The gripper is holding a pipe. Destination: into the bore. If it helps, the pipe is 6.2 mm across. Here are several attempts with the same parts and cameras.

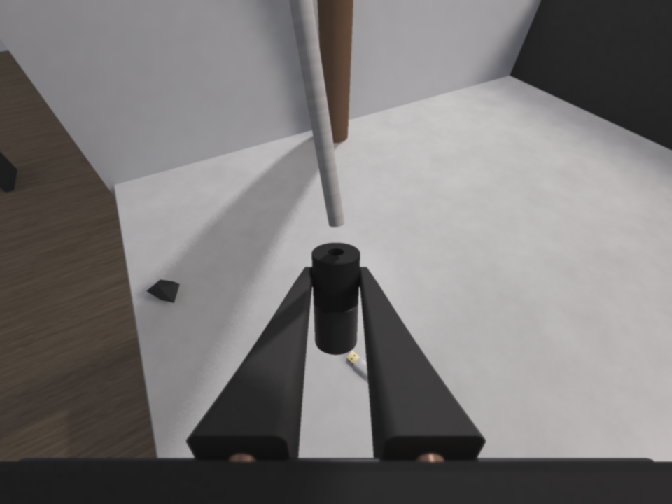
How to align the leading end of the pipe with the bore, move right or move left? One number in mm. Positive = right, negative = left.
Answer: -0.3
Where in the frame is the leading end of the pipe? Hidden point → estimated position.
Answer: (336,223)
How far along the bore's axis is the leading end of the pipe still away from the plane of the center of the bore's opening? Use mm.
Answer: 12.2 mm

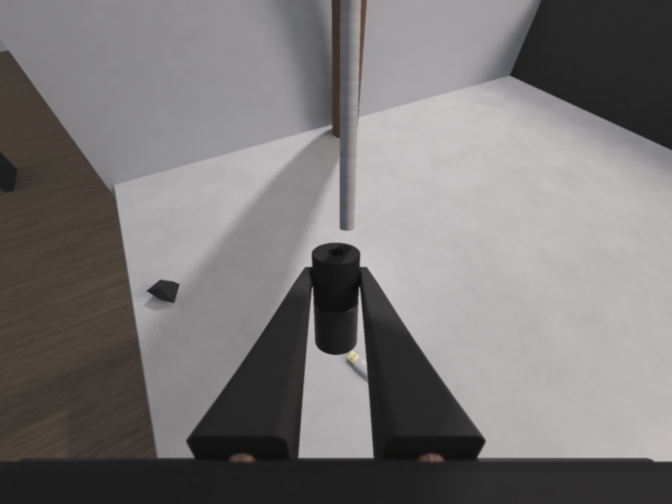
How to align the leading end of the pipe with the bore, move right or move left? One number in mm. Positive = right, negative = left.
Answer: -4.4
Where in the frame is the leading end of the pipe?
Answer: (346,228)
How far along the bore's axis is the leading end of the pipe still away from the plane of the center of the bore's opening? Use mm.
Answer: 7.7 mm

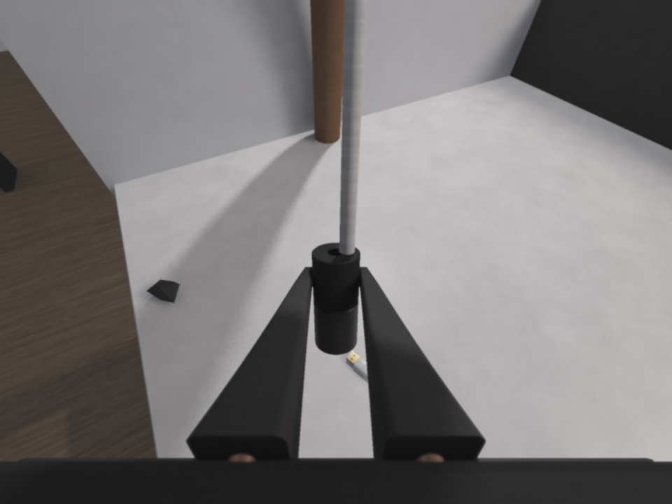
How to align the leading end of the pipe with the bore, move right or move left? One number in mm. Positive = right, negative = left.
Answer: -4.4
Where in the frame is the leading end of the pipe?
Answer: (346,250)
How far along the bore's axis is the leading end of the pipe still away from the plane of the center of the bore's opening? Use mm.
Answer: 0.3 mm

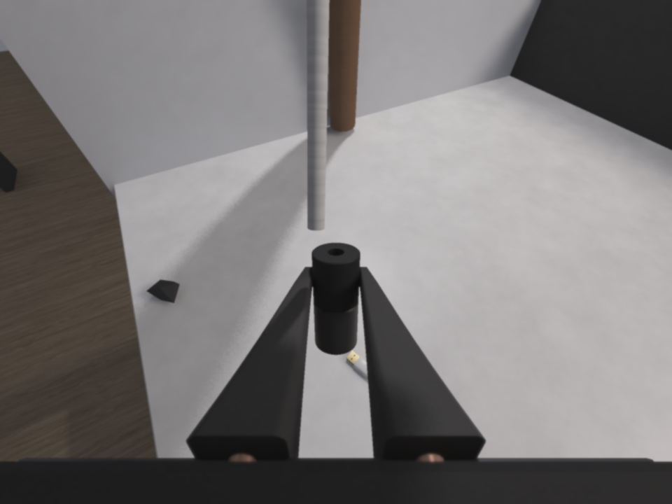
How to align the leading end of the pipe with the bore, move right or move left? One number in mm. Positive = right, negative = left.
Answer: 7.4
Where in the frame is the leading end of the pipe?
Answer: (316,228)
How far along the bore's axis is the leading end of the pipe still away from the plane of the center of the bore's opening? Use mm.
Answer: 13.2 mm

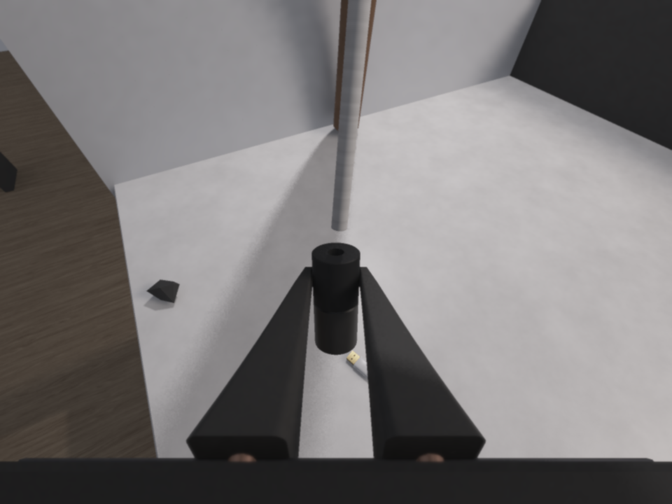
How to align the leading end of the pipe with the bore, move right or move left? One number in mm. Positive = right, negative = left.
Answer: -1.2
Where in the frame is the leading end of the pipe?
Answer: (339,227)
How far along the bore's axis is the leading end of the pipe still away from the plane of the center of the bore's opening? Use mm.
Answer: 10.4 mm

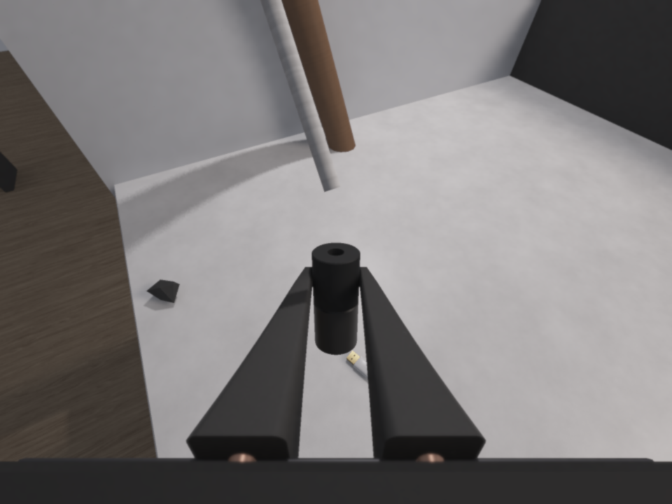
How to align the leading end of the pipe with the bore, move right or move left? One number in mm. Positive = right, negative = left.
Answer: 1.3
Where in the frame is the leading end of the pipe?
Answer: (332,189)
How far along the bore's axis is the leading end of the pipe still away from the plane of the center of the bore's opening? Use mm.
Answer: 26.0 mm

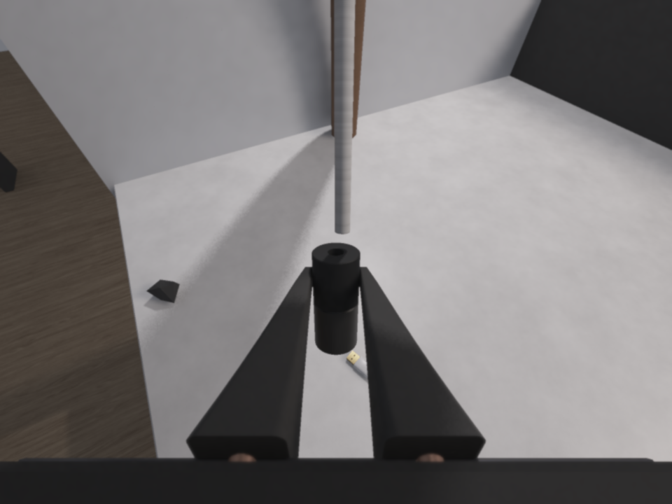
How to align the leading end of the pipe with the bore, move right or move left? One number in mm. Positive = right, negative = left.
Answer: -2.5
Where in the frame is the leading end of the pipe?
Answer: (342,231)
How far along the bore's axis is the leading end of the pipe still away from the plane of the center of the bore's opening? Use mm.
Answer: 7.5 mm
